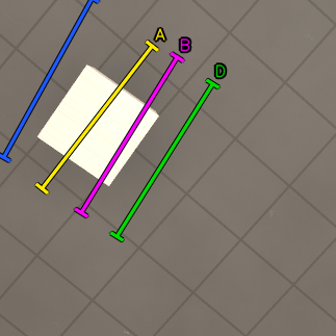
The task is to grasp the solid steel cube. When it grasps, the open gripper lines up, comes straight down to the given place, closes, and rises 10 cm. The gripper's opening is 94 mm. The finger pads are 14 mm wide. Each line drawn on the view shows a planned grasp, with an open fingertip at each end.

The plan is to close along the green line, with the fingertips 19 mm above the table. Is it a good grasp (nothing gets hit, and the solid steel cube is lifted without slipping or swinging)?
No.
